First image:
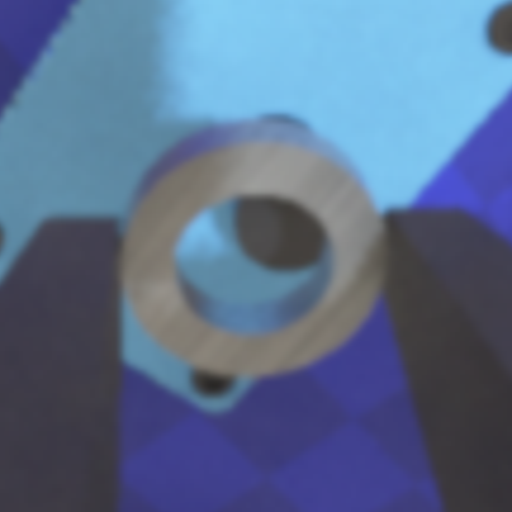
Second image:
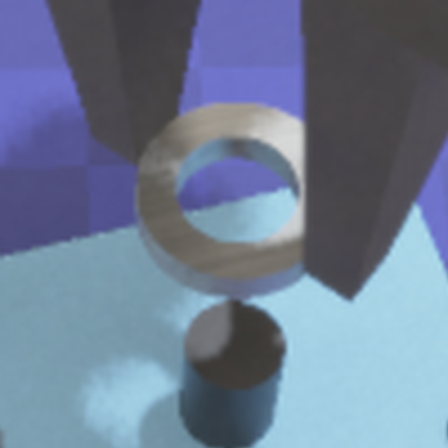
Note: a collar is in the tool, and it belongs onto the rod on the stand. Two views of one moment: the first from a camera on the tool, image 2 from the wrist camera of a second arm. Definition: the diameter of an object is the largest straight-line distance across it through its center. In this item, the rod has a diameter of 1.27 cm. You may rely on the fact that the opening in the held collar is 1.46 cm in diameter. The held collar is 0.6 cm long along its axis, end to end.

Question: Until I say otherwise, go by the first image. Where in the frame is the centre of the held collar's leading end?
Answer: x=249, y=238
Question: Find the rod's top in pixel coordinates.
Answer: x=290, y=222
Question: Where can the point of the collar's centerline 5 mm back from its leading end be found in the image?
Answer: x=254, y=264
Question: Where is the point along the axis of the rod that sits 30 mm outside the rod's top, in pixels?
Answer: x=327, y=366
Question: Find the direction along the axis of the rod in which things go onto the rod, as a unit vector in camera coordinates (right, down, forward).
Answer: [-0.05, -0.52, 0.86]
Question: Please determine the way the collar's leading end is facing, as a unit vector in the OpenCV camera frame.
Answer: [-0.05, -0.55, 0.83]
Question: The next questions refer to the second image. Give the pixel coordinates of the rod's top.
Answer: x=235, y=344
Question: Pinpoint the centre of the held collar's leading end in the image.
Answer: x=235, y=211
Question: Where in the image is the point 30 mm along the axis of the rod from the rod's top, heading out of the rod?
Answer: x=251, y=220
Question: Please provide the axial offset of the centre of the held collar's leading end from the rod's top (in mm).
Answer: 17.4
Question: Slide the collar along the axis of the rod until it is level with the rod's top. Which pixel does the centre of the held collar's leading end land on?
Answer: x=227, y=282
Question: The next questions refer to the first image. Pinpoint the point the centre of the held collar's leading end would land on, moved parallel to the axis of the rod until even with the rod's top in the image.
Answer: x=237, y=168
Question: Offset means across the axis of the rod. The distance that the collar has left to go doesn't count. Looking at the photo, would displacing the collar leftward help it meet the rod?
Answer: No
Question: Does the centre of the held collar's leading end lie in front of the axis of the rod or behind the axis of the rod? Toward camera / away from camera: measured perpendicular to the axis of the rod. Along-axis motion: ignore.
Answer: In front
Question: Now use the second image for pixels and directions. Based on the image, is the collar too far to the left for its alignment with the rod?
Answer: Yes
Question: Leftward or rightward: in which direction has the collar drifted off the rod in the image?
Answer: Leftward
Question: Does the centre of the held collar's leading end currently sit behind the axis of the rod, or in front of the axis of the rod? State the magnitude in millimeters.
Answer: 8.7 mm behind
